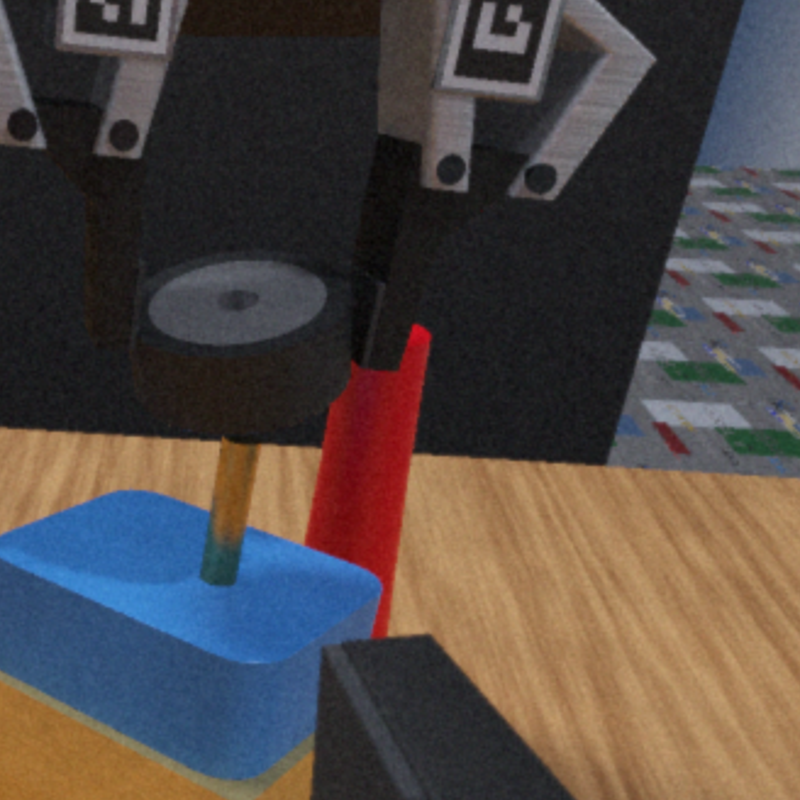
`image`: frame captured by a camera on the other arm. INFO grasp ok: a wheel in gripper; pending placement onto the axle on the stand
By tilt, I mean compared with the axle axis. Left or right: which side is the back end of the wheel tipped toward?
Left
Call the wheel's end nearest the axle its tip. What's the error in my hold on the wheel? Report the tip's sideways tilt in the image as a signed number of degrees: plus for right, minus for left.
12°
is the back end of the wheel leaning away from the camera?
no
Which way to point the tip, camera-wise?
Toward the camera.
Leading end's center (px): [241, 378]
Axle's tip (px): [242, 438]
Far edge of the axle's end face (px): [242, 432]
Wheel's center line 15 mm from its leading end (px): [236, 301]
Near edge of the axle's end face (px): [241, 444]
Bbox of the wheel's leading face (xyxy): [135, 326, 350, 438]
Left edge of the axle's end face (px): [222, 435]
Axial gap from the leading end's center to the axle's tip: 11.6 mm
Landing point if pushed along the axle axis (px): [231, 440]
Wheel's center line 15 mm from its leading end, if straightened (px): [256, 293]
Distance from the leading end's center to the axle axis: 2.9 mm
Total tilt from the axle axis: 20 deg
